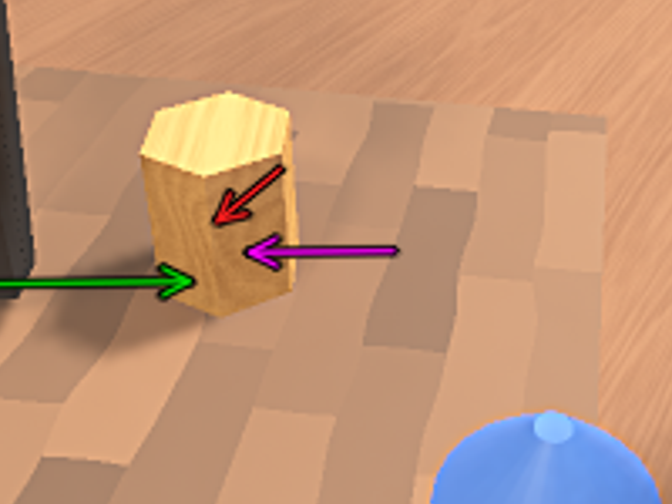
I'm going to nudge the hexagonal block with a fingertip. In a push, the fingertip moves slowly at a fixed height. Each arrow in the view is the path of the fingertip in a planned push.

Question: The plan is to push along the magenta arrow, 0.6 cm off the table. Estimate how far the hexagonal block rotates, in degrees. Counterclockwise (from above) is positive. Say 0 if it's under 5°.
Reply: 0

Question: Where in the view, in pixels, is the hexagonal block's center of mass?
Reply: [225, 202]

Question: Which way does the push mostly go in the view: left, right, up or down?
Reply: left

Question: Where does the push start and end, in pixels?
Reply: From [394, 250] to [249, 252]
